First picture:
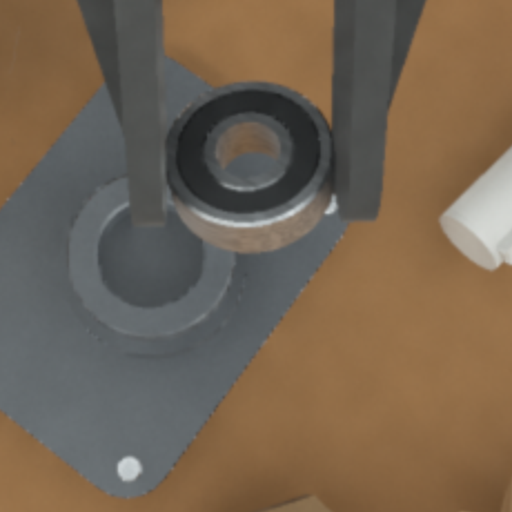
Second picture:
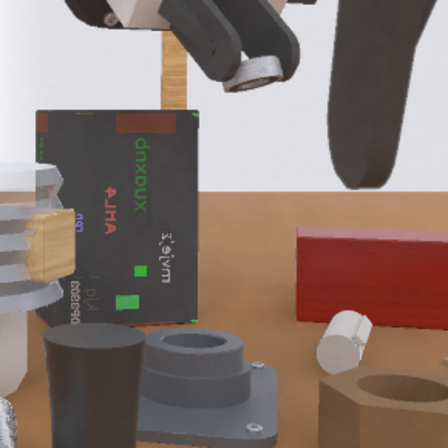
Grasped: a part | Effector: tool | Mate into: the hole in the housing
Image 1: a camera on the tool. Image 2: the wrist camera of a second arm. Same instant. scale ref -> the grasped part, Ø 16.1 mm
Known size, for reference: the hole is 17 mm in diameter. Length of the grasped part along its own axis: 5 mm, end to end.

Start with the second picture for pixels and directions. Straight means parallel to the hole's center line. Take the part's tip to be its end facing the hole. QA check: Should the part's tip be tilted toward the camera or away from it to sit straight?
The tip should be tilted 9° away from the camera.

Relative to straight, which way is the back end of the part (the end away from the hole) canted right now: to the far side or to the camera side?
Far side

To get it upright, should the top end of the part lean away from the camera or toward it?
toward

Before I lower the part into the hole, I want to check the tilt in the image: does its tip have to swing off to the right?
No

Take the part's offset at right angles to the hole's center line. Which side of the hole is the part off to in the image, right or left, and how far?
Right, 16 mm

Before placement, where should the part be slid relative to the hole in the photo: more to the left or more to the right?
It should be slid more to the left.

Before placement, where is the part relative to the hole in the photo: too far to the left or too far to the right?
It's too far to the right.
